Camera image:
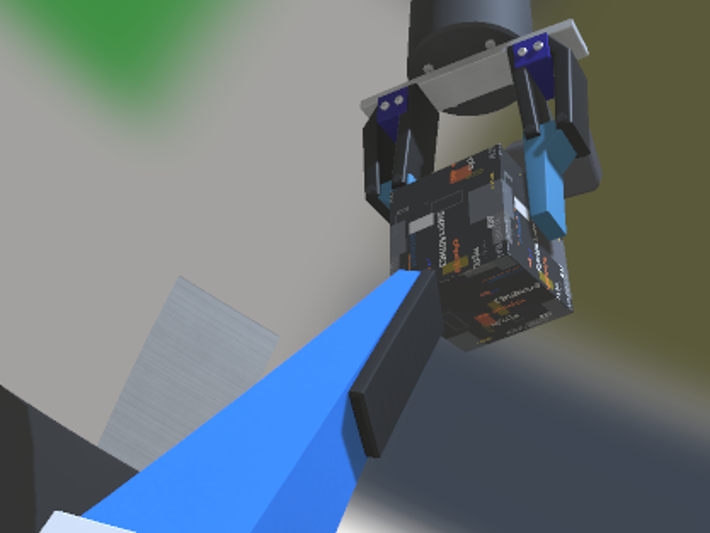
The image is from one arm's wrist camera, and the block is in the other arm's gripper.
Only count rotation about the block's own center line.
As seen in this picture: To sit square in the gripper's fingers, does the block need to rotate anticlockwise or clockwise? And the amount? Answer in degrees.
clockwise, 5°
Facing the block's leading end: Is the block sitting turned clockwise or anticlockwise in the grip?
anticlockwise
